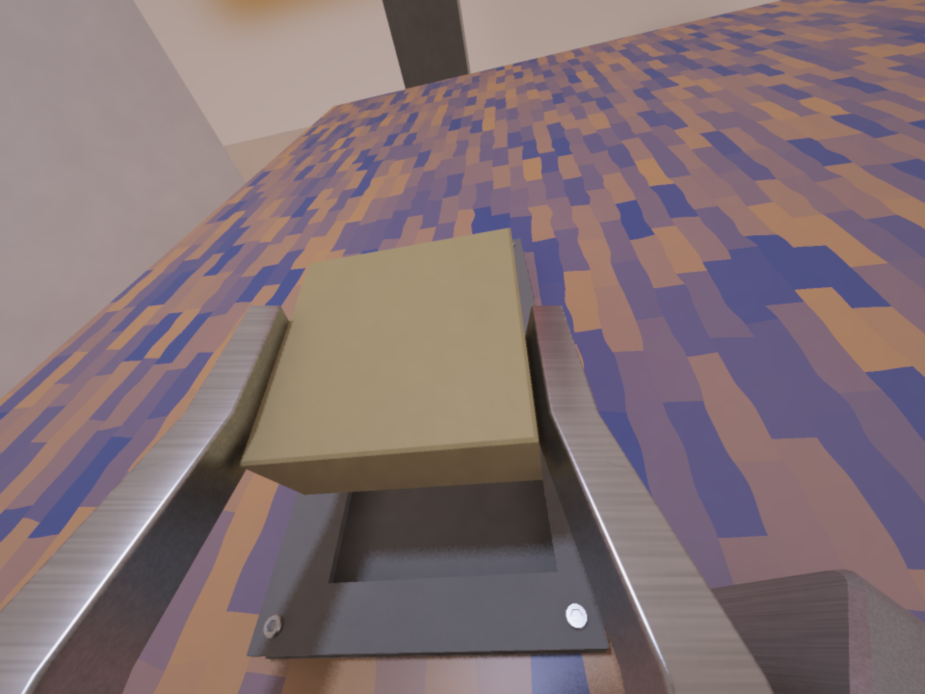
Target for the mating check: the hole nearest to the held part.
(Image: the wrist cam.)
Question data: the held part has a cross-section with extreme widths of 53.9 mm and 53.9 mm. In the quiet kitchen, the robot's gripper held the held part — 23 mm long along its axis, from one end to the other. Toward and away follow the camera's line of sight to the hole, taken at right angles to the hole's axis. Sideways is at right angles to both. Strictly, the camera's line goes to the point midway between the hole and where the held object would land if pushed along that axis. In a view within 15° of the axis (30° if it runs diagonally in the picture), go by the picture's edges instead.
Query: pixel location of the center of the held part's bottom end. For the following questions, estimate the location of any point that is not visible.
(424, 381)

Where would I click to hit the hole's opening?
(441, 466)

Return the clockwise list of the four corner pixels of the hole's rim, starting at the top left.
(368, 399), (526, 379), (557, 571), (328, 583)

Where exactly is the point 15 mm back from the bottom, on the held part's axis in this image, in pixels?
(405, 349)

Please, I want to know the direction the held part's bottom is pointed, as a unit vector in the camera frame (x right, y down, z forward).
[0.21, 0.57, 0.80]

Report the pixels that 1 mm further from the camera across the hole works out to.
3.0

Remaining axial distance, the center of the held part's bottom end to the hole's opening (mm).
30.6 mm

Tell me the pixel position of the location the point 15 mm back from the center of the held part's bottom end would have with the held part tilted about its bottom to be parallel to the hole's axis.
(406, 341)

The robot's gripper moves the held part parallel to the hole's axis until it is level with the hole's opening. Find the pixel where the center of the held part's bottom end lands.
(450, 439)

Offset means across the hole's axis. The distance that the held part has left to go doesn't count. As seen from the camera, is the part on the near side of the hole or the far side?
far

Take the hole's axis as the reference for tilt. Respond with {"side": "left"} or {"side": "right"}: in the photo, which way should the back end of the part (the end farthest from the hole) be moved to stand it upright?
{"side": "right"}

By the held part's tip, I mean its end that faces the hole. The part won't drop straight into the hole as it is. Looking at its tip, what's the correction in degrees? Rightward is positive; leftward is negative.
-4.1°

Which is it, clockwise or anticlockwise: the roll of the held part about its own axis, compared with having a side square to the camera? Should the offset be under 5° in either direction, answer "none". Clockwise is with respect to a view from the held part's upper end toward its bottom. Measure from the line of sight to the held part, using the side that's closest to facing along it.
Clockwise

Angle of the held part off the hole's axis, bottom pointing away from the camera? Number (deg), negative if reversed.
7.6

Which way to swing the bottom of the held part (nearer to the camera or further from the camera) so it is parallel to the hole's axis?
Nearer

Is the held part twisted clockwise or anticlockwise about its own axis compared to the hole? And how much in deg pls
1.4° clockwise

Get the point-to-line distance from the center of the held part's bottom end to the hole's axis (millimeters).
9.0
